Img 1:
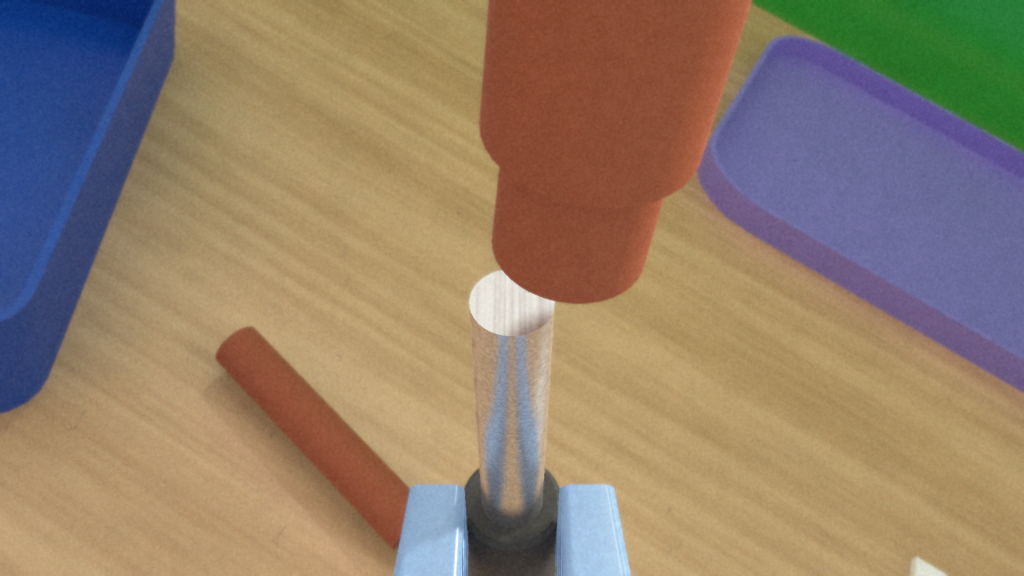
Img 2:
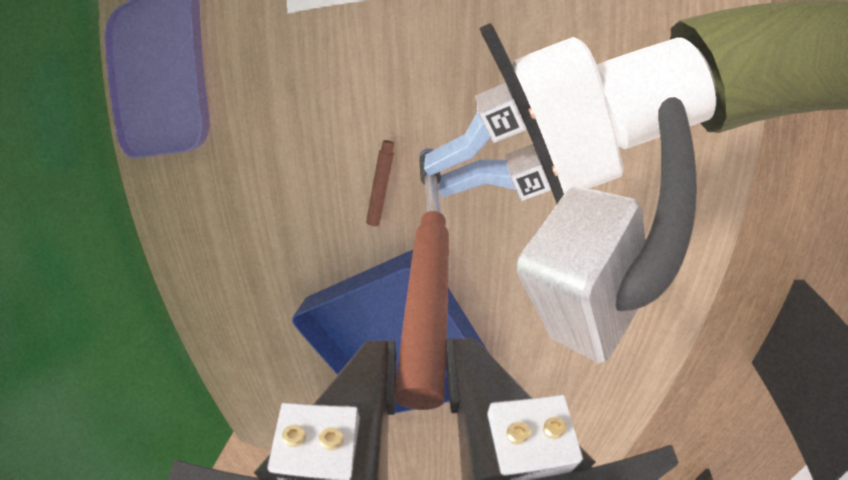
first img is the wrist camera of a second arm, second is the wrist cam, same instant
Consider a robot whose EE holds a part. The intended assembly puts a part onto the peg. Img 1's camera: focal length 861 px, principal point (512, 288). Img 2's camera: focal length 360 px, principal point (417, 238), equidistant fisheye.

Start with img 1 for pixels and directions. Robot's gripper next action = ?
Swing the part's rear end 5° left and 4° towards the camera, pivoting on its leading end. Shift the part 4.0 mm left and 0.8 mm away from the camera. Then slide it straight on.
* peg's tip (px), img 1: (512, 301)
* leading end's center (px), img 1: (568, 249)
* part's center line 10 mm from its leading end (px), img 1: (590, 133)
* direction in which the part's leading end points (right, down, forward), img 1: [-0.09, 0.68, 0.73]
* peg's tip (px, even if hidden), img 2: (434, 217)
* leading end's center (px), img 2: (433, 220)
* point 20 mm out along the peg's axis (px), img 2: (437, 247)
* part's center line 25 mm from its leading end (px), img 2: (430, 259)
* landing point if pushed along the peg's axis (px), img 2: (432, 210)
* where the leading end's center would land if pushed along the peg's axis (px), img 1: (563, 311)
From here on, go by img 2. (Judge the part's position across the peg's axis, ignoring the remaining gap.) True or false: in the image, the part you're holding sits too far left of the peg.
True
